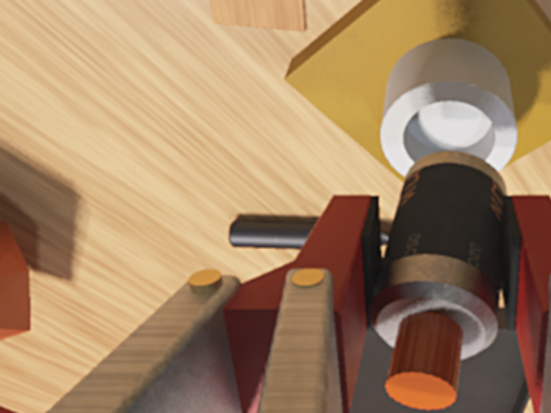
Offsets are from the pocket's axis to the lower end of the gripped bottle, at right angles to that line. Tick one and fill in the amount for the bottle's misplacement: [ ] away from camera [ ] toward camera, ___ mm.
Toward camera, 10.8 mm
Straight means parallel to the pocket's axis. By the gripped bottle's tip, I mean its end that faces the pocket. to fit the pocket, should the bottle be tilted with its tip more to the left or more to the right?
left
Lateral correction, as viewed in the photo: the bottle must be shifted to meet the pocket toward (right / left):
Left
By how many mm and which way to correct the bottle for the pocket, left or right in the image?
1.6 mm left
